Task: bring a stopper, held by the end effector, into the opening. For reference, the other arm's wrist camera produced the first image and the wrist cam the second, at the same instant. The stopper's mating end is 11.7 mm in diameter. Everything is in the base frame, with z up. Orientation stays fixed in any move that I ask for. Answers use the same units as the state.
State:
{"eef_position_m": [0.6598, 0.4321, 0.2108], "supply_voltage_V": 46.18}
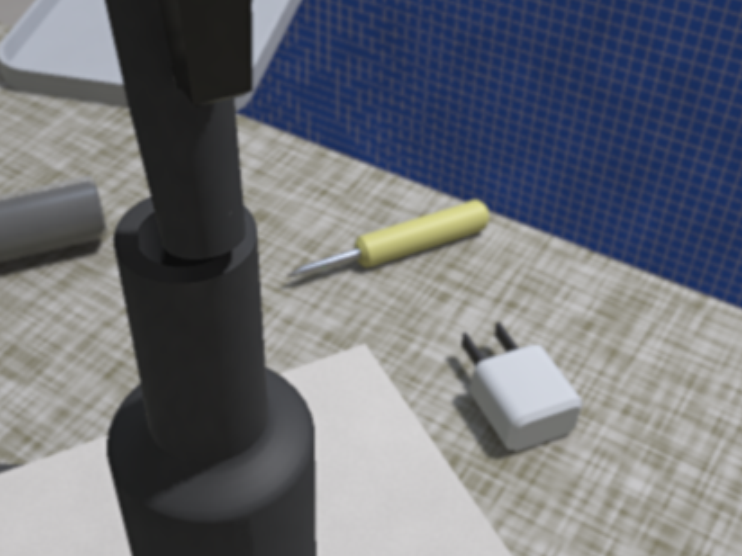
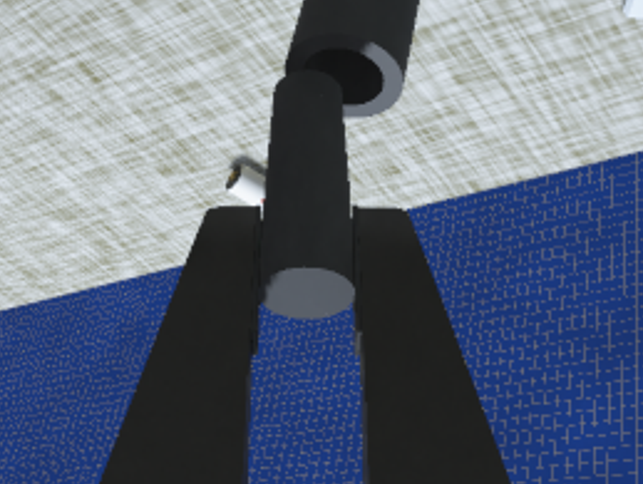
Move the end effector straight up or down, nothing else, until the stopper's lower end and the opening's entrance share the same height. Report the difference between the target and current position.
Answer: [0.0000, 0.0000, -0.0031]

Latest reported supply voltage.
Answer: 46.18 V

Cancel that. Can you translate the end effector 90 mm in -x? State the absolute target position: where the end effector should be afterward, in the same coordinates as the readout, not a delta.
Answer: [0.5698, 0.4321, 0.2108]
